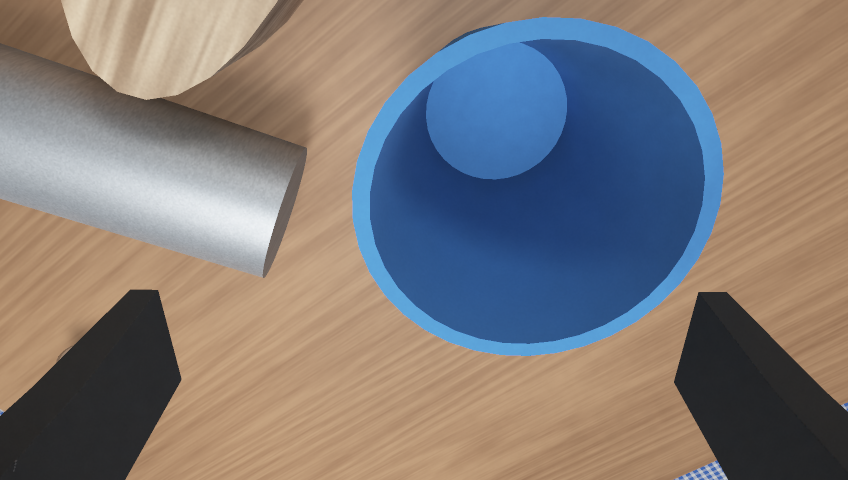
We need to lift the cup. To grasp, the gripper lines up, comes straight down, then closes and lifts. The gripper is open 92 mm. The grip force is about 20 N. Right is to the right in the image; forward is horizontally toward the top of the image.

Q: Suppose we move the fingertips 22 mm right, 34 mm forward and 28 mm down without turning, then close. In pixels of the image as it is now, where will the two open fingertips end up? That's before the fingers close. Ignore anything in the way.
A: (303, 110) and (779, 111)

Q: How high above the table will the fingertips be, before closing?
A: 69 mm

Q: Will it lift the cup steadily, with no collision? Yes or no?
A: Yes
